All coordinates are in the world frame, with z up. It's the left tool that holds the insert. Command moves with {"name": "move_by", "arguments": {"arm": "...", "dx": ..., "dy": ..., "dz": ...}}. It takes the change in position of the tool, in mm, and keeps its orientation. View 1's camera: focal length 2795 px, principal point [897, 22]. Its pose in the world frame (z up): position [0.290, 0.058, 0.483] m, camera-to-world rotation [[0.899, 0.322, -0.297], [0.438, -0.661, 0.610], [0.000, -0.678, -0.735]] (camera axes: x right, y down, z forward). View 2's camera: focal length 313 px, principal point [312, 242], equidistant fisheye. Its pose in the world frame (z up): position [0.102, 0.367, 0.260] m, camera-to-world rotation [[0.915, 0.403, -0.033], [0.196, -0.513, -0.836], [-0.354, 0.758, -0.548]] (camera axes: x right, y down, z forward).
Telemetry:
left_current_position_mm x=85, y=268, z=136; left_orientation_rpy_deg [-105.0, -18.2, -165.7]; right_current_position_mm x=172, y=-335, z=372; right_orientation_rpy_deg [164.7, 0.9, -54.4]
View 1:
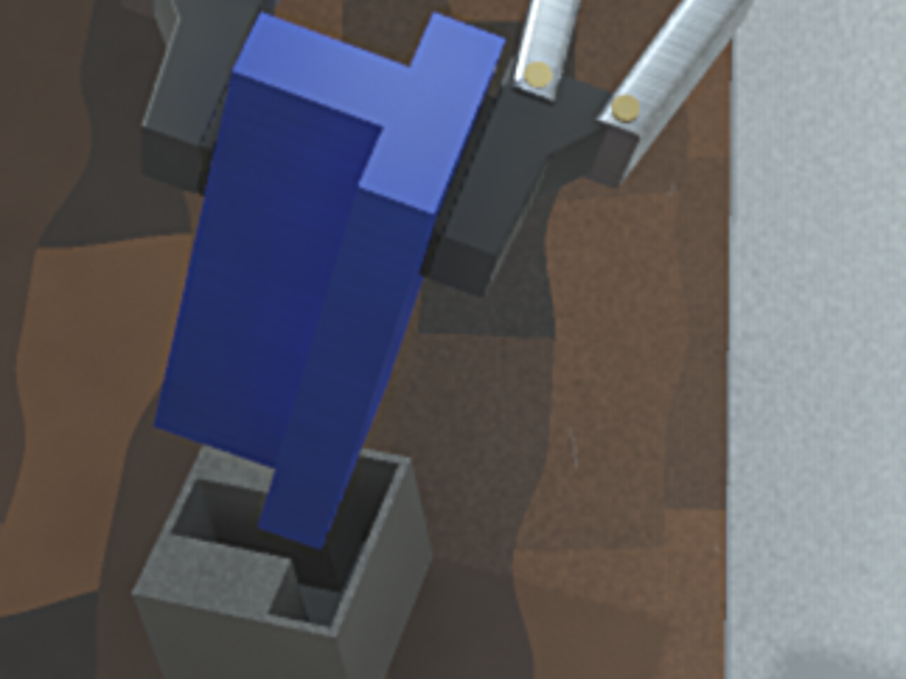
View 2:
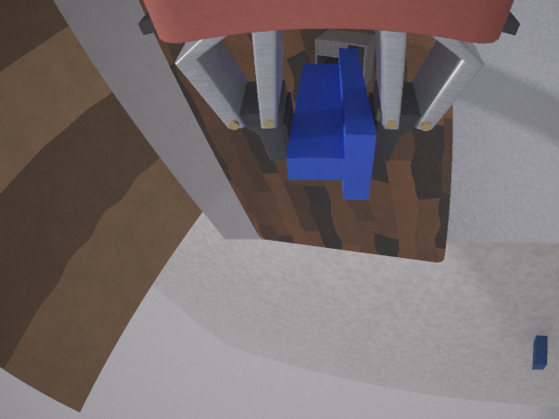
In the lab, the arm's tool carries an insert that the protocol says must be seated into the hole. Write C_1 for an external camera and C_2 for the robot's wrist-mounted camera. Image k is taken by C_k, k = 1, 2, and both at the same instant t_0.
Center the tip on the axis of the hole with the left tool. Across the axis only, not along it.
{"name": "move_by", "arguments": {"arm": "left", "dx": 1, "dy": -4, "dz": 0}}
